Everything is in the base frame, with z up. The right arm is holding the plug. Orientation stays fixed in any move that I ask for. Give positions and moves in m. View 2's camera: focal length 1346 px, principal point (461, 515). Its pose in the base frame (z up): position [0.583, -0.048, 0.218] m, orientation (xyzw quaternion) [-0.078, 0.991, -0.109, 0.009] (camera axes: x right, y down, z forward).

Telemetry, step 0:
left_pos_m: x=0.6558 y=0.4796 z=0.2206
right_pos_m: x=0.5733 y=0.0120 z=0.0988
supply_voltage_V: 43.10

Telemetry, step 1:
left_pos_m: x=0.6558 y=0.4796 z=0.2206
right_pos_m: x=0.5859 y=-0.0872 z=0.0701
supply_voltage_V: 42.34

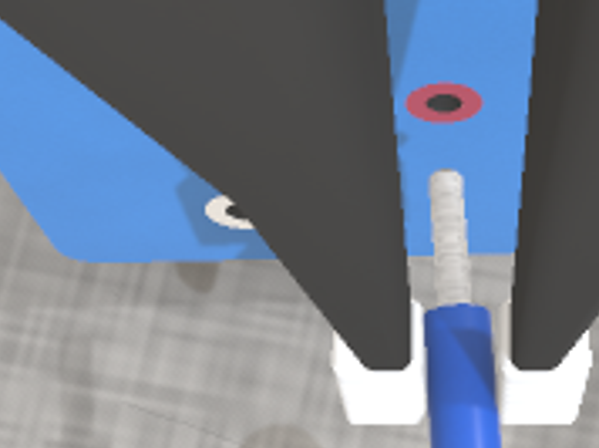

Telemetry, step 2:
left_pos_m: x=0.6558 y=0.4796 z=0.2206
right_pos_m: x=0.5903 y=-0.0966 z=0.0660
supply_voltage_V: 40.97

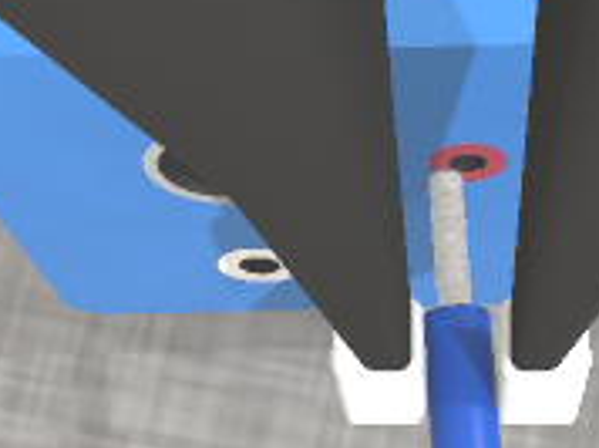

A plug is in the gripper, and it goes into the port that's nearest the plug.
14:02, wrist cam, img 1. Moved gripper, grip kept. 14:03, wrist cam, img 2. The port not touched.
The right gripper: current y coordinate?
-0.0966
